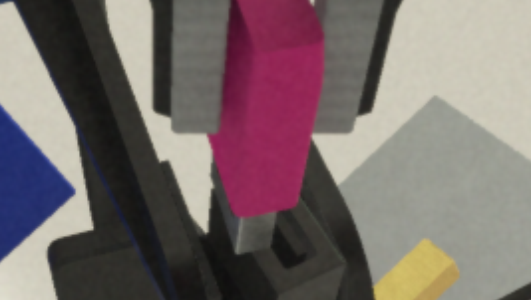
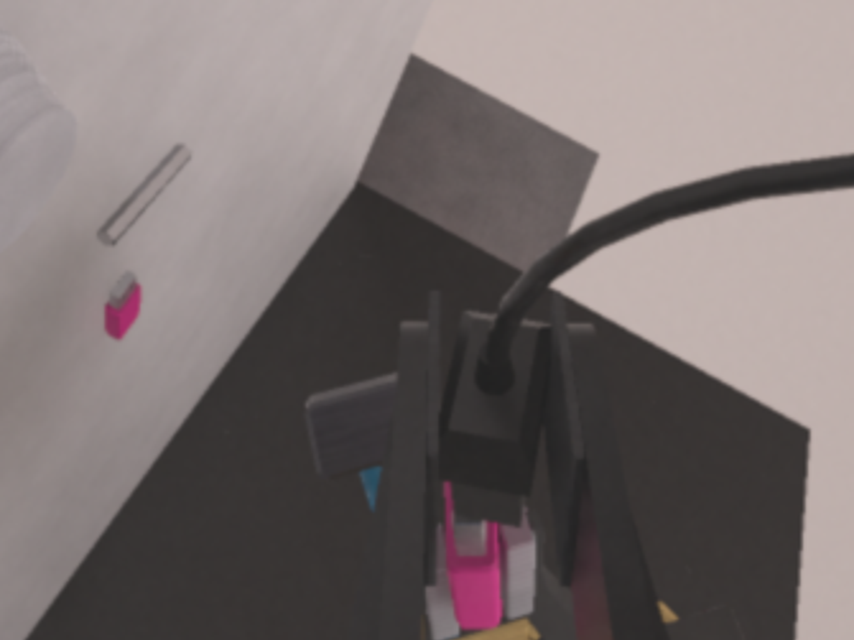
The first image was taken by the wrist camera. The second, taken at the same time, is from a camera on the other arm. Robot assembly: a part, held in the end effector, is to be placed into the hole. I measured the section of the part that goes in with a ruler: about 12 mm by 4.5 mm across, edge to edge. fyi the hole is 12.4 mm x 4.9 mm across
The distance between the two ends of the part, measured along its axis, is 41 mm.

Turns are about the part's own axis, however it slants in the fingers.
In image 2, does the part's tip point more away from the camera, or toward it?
toward

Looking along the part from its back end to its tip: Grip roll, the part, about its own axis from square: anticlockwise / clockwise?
anticlockwise

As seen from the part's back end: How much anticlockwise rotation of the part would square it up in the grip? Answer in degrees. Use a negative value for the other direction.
-14

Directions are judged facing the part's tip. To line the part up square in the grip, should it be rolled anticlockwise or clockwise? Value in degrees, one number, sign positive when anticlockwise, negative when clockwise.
14

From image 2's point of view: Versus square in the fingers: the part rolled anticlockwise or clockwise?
clockwise

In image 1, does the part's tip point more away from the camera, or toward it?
away
